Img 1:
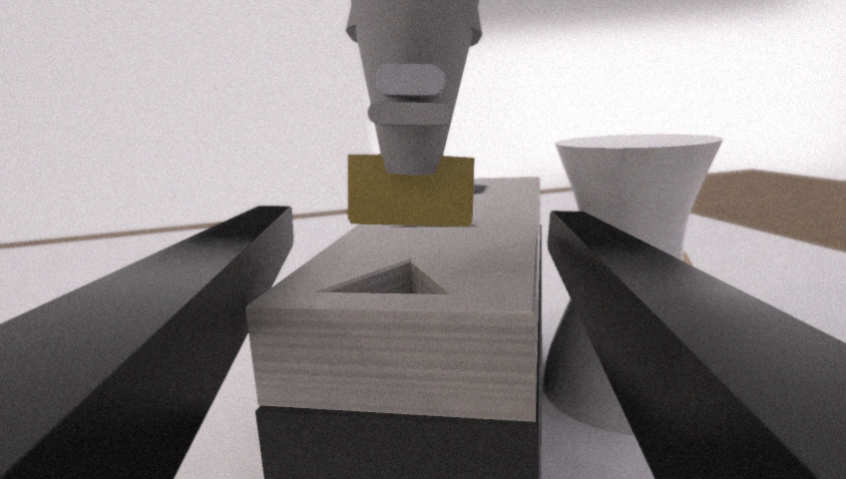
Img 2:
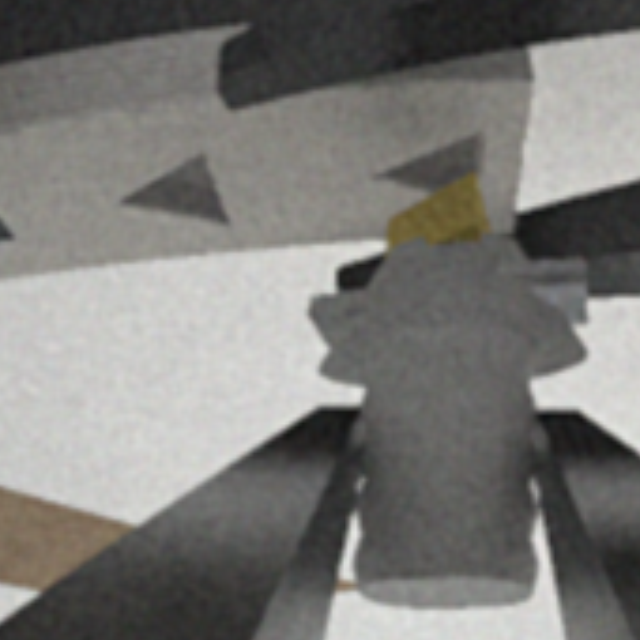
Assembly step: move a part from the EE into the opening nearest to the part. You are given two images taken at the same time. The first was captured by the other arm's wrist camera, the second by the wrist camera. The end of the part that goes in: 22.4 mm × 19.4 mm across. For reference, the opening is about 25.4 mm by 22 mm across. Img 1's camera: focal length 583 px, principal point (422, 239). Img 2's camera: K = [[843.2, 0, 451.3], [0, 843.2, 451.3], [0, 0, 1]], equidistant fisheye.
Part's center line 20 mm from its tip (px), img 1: (412, 113)
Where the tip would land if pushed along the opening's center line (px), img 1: (414, 281)
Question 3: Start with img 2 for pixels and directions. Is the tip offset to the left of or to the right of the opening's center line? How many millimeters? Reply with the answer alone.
0.7 mm right
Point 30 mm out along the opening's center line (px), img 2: (456, 301)
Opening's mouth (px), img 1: (394, 280)
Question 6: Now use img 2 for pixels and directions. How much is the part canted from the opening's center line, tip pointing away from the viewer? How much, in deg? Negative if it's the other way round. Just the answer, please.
+4
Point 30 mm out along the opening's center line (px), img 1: (384, 126)
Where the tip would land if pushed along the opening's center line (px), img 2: (448, 161)
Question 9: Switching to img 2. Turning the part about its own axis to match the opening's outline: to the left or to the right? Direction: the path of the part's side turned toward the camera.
Right
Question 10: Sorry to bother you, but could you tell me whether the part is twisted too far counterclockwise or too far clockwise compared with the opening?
Counterclockwise
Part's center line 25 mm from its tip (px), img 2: (450, 320)
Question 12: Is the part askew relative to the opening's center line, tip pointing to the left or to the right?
Right
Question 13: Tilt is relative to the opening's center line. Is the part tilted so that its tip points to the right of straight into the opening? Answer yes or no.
yes
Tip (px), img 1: (410, 220)
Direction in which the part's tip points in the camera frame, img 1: [-0.02, 0.99, 0.17]
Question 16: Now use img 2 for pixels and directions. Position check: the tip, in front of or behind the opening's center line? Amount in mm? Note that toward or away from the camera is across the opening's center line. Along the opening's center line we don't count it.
4.1 mm in front
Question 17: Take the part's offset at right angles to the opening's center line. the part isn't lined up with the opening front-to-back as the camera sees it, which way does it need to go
back, away from the camera
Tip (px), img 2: (452, 210)
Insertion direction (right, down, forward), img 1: [0.05, 0.97, 0.24]
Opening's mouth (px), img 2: (445, 174)
